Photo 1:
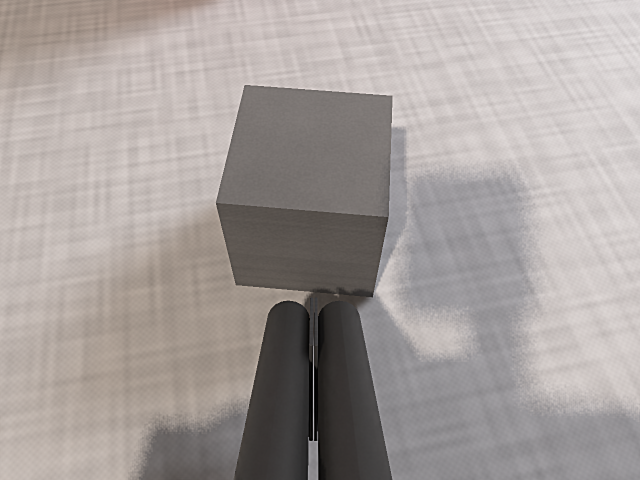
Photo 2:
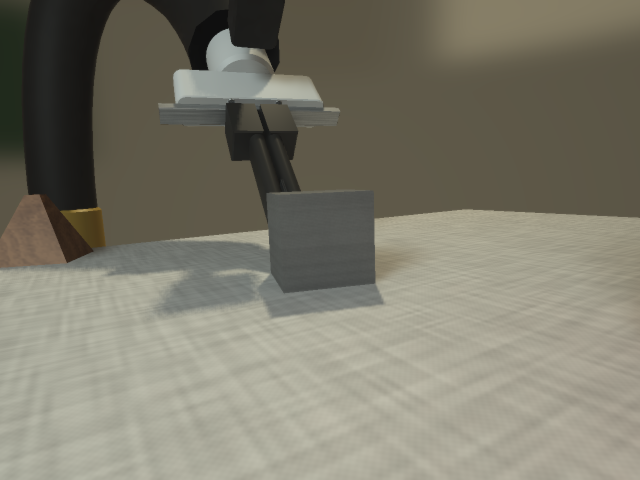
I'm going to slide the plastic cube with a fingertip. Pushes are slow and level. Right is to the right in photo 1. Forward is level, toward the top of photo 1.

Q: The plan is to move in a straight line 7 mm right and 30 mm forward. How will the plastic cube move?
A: It slides, and turns counterclockwise by about 15° (seen from above).

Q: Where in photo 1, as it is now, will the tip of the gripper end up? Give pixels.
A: [341, 233]
